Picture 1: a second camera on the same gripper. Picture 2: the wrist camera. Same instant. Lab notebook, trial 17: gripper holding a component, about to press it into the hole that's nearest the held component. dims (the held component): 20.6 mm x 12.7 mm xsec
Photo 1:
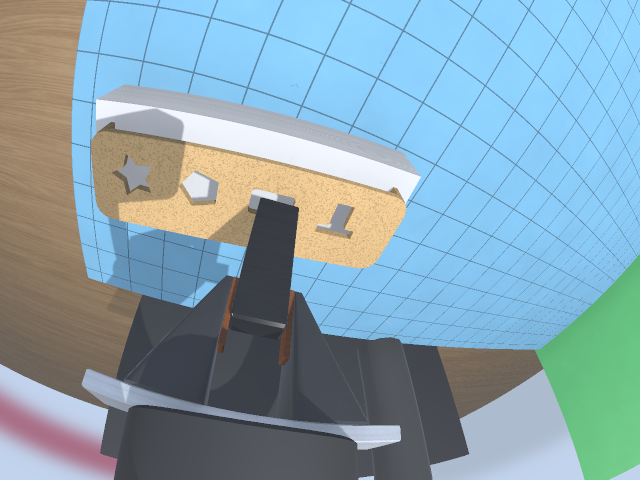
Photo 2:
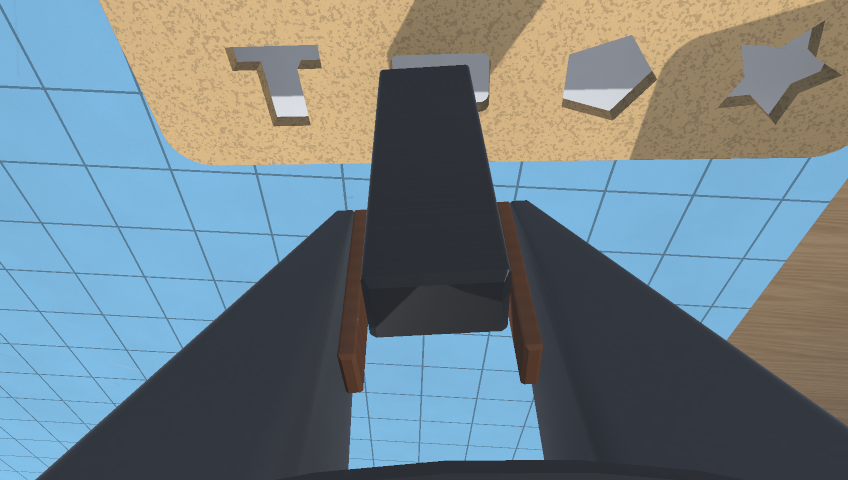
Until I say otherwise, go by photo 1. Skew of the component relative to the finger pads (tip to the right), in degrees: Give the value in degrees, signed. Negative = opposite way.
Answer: 0

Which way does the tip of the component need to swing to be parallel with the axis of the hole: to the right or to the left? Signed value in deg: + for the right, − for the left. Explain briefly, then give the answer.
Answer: Tip at [277, 209]
50 mm back along its center line: [263, 287]
If it were straight, that would be at [274, 282]
The difference has a component of 11.2 px to the left
At about 2.47 px/mm, that's 11.2 / 2.47 = 4.5 mm
Its rear end leans asin(4.5 / 50) = 5° that way, so its tip points to the right
Answer: -5

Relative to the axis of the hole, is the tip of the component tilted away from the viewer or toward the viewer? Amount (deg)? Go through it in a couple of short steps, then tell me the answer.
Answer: If it were straight, the component would be seen about 35° from end-on
It's seen about 40° from end-on
Its rear end leans 40 - 35 = 5° away from the viewer, so its tip points toward the viewer
Answer: 5° toward
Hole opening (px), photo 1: [271, 205]
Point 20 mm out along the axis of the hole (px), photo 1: [269, 229]
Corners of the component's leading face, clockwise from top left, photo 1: [262, 197], [297, 207], [291, 221], [258, 212]
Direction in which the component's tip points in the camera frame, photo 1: [0.02, -0.70, 0.71]
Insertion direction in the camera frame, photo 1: [-0.08, -0.65, 0.75]
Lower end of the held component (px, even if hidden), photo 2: [425, 90]
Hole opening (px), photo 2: [440, 84]
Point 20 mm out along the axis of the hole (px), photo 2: [437, 133]
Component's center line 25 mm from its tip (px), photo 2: [428, 145]
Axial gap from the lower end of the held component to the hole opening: 2.7 mm
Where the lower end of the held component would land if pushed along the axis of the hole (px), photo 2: [425, 84]
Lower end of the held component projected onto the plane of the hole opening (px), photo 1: [277, 206]

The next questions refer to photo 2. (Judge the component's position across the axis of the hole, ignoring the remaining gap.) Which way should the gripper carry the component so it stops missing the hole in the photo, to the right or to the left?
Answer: It should carry it to the right.

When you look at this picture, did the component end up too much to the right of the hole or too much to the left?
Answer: left
